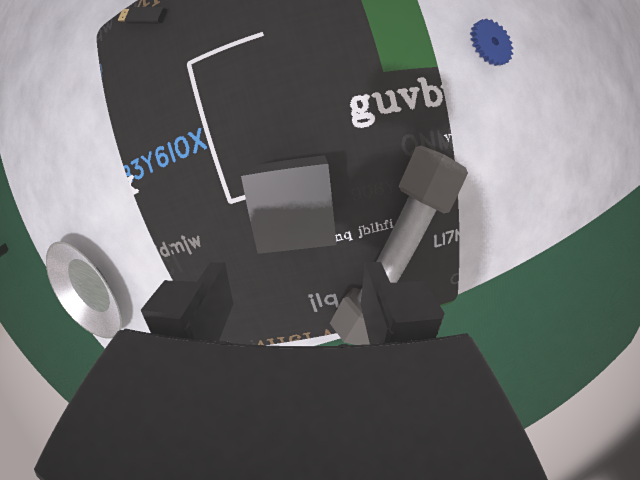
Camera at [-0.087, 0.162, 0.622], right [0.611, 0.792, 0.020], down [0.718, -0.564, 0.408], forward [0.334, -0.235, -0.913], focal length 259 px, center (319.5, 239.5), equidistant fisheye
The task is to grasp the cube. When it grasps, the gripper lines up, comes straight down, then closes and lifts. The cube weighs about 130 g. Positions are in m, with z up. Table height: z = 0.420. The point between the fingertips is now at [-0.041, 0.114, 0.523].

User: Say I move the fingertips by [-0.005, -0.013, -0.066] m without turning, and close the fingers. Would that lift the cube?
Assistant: No
